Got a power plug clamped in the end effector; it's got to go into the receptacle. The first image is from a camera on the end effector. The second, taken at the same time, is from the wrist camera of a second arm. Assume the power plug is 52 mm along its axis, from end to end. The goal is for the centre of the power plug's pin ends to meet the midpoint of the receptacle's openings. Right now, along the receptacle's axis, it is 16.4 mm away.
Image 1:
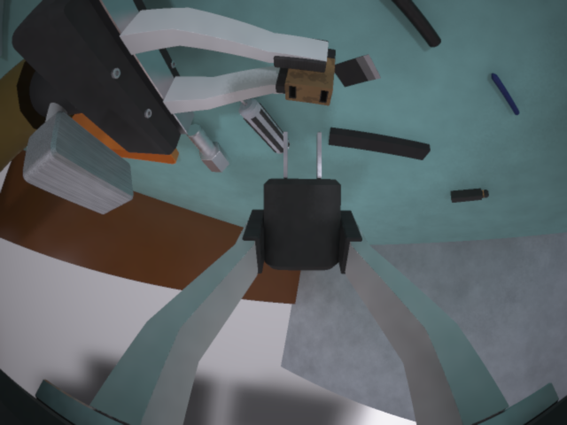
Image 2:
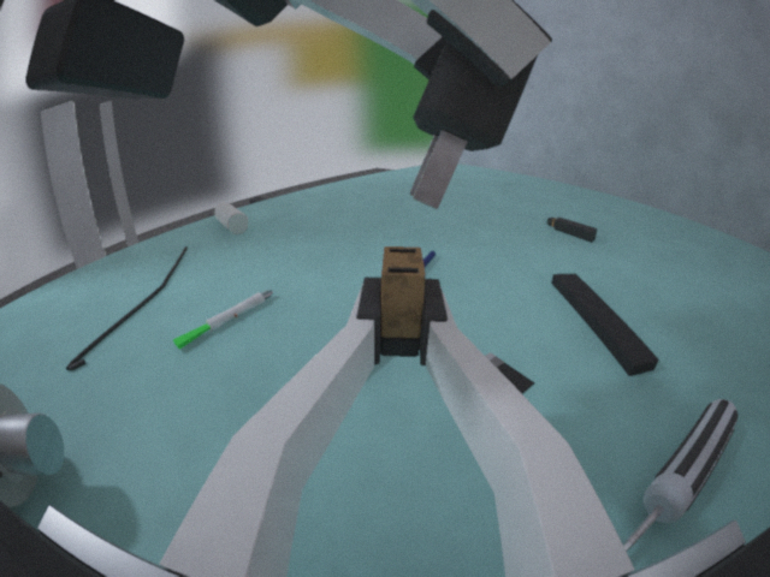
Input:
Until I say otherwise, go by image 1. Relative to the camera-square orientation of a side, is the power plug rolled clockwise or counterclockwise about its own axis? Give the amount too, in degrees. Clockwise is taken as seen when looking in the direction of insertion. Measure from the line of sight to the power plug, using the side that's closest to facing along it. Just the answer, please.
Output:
clockwise, 1.4°
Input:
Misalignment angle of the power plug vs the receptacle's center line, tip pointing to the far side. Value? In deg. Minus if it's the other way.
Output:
-20.8
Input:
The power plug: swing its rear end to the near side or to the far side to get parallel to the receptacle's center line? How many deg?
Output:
near side, 20.8°
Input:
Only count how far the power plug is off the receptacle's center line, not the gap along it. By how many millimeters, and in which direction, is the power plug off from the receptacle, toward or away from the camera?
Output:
4.2 mm away from the camera
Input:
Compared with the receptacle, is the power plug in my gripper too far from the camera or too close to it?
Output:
It's too far from the camera.
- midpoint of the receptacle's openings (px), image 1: (308, 94)
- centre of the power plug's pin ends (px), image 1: (302, 132)
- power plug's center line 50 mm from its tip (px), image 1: (301, 259)
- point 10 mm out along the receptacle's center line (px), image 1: (305, 113)
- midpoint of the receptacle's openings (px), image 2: (403, 259)
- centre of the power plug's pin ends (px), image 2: (422, 201)
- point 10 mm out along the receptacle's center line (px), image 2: (404, 224)
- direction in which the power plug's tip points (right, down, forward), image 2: [-0.37, 0.86, 0.34]
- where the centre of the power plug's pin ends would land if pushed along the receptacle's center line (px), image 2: (418, 260)
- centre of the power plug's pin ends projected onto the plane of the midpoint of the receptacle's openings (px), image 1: (307, 100)
